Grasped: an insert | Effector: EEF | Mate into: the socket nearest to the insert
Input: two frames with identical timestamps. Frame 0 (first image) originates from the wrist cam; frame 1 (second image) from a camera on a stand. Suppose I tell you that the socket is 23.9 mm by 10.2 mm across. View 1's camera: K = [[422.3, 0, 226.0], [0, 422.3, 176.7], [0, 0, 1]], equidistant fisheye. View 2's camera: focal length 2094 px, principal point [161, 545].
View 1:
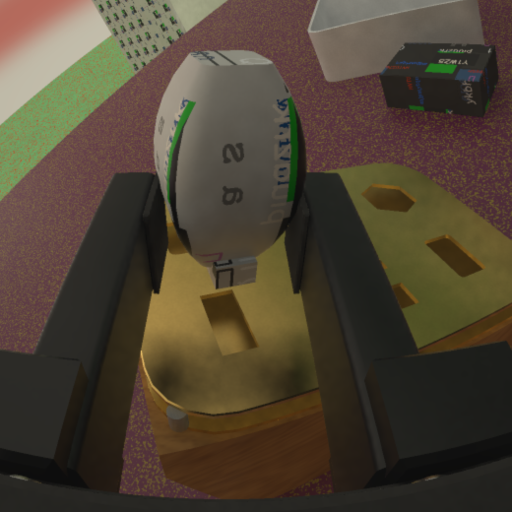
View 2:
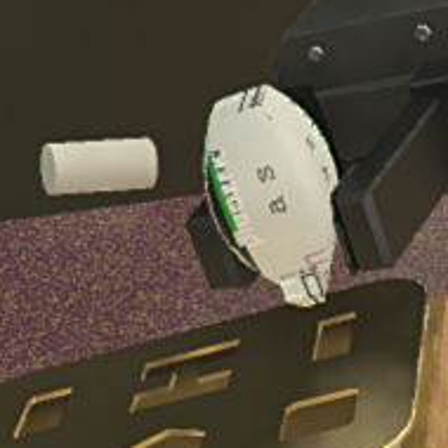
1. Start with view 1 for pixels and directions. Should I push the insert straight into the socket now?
No. Swing the insert's tail end 2° to the left, pivoting on its tip. Shift the insert 1.8 mm to the right and 3.9 mm toward the viewer. Then push it straight in.
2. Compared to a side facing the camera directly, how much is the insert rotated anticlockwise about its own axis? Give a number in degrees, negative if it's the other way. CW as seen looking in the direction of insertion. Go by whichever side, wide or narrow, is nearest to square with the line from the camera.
18
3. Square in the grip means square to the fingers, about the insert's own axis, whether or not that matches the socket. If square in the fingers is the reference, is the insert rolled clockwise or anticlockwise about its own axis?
anticlockwise
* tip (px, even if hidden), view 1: [221, 271]
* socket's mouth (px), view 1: [227, 320]
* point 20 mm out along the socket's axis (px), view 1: [227, 267]
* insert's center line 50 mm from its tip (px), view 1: [228, 86]
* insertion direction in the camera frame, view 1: [0.00, 0.88, 0.47]
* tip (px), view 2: [317, 293]
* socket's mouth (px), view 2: [334, 336]
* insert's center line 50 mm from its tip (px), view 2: [248, 125]
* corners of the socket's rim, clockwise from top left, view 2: [320, 321], [355, 311], [348, 352], [311, 361]
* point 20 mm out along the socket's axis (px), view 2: [310, 271]
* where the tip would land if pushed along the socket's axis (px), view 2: [334, 342]
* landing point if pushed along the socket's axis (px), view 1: [221, 310]
